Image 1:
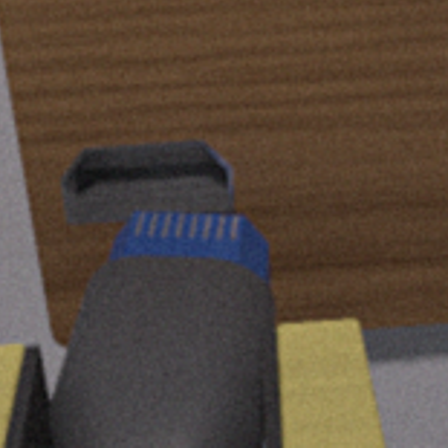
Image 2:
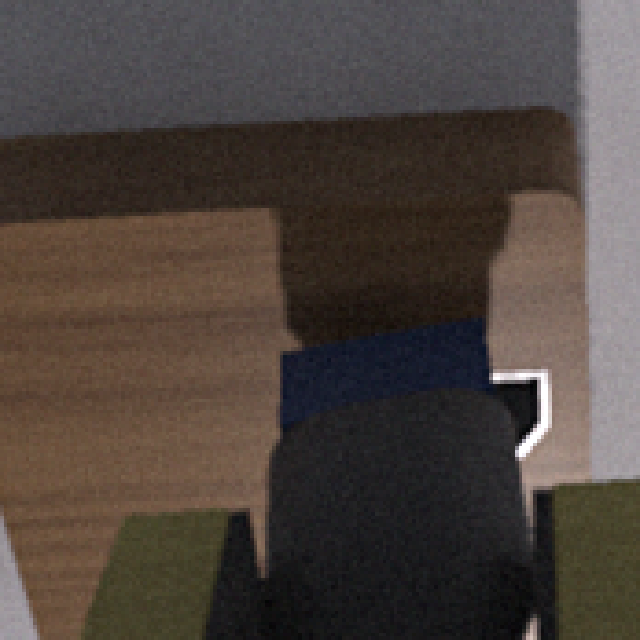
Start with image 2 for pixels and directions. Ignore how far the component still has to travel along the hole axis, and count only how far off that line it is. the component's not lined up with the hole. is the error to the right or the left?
to the left

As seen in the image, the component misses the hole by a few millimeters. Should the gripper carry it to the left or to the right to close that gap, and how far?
To the right, 6.2 mm

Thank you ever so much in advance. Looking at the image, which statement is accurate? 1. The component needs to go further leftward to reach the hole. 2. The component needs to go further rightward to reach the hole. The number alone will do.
2

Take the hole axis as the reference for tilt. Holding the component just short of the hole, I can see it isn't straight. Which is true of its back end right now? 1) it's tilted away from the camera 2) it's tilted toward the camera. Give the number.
1

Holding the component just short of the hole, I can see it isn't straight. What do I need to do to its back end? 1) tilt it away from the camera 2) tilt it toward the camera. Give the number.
2

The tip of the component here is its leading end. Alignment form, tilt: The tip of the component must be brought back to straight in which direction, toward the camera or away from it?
The tip must be brought back 2.8° away from the camera.

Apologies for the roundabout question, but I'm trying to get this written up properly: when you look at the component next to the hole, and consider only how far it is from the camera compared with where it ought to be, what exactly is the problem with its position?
It's too close to the camera

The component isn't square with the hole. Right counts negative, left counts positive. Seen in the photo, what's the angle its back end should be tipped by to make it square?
7.8°

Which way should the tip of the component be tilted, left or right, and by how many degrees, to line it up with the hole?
Right, 7.8 degrees

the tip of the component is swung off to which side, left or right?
left
